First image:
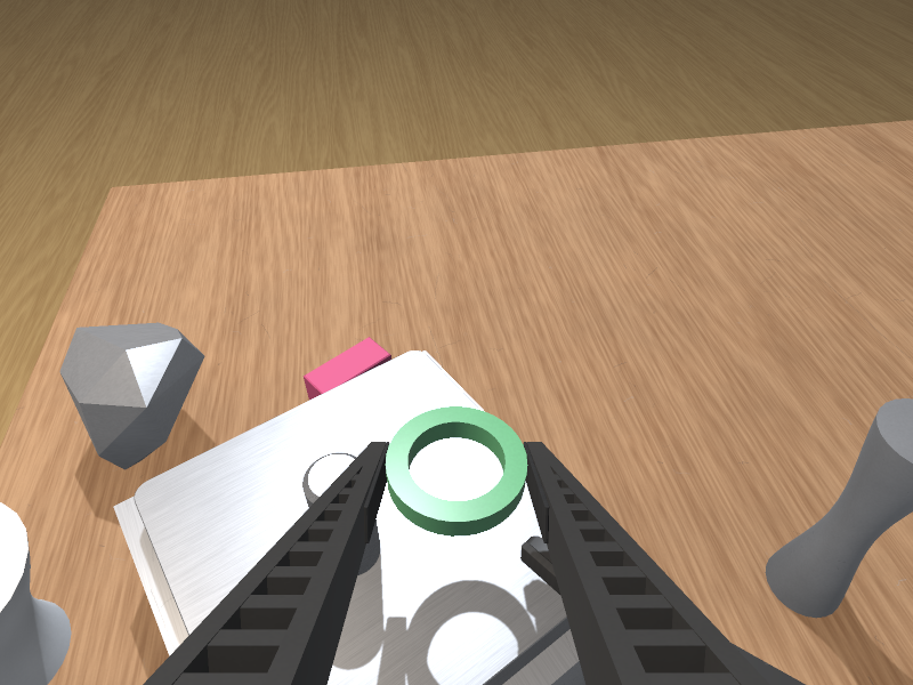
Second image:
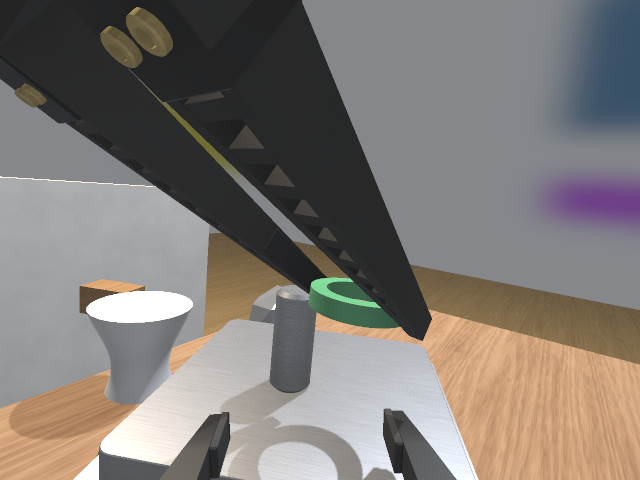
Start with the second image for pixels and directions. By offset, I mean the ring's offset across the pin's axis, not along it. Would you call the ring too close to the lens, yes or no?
Yes

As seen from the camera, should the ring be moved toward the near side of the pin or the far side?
far

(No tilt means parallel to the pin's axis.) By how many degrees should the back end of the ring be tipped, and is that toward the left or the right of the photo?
2°, toward the left.

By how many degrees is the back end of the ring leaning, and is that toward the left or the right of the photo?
2°, toward the right.

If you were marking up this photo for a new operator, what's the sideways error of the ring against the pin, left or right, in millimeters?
Right, 25 mm

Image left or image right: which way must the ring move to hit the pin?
Image left
